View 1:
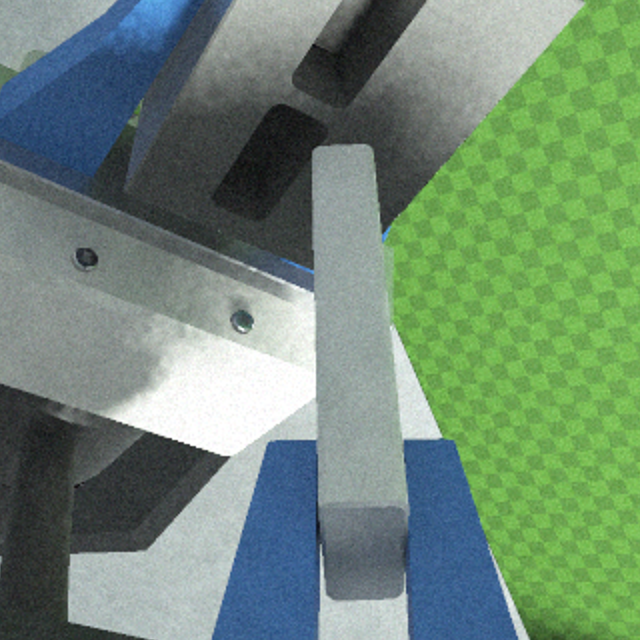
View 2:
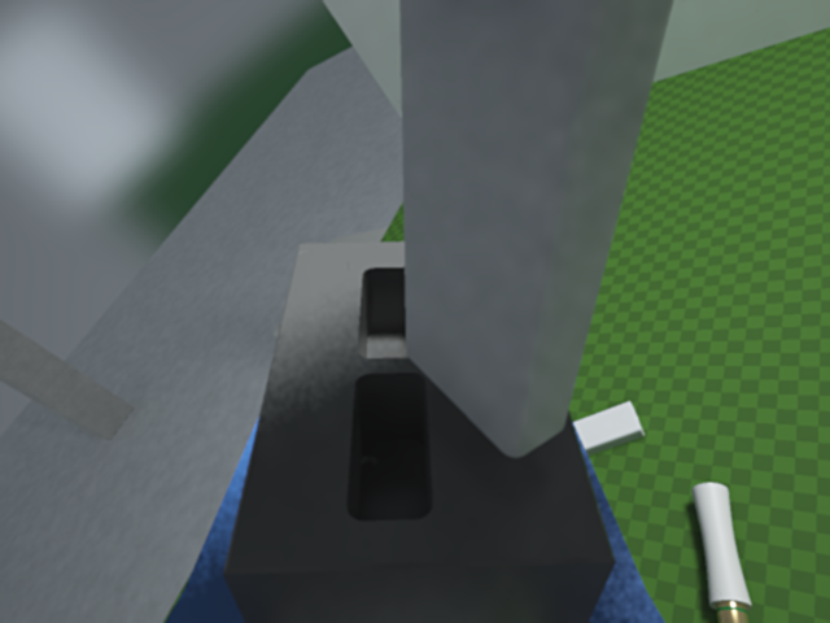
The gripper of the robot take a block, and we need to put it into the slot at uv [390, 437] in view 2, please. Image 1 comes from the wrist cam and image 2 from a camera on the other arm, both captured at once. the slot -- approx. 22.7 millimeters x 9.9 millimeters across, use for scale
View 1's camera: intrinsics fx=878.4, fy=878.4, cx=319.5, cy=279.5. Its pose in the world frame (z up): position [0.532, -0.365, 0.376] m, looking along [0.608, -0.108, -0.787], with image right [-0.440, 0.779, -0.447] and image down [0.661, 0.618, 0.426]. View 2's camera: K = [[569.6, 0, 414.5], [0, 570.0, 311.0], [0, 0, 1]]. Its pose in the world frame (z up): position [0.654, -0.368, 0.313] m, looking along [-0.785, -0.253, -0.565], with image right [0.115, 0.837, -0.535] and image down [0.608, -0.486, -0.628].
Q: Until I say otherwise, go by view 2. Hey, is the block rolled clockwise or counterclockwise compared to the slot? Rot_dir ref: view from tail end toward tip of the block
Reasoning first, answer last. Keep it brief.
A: Across its tip, its midline runs from (454, 401) to (504, 373)
Matched to the slot, that would run from (447, 388) to (512, 386)
So it's rolled about 34° counterclockwise
Answer: Counterclockwise
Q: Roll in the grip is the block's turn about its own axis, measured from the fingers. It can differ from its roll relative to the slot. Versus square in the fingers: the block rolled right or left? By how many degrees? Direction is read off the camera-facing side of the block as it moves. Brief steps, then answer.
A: Across its tip, its midline runs from (454, 401) to (504, 373)
Square in the fingers, that would run from (454, 401) to (504, 373)
So it's rolled about 0°
Answer: 0°
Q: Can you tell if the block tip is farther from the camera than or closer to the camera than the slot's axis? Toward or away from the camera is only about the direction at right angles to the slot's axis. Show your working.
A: View 2: tip at (480, 387), slot at (390, 437)
View 1: tip at (343, 200), slot at (268, 166)
Let g be the gap along the axis, d the offset away from view 2's camera, and s the offset to the right in view 2
s ≈ 11.2 mm
In view 2 it looks 5.5 mm out along the axis: 0.61 g + 0.79 d - 0.1 s = 5.5
In view 1 it looks 4.7 mm out along the axis: 0.62 g - 0.67 d + 0.41 s = 4.7
Solving: g = 5.0 mm, d = 4.5 mm
Answer: Farther
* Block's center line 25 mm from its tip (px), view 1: (350, 320)
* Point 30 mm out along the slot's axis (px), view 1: (263, 307)
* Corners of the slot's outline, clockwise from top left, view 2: (355, 373), (425, 372), (434, 519), (345, 521)
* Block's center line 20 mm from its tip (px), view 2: (493, 256)
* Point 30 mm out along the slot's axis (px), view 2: (379, 235)
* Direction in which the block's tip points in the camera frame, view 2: [0.00, 0.77, 0.64]
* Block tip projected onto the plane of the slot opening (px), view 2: (477, 413)
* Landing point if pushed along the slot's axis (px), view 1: (342, 179)
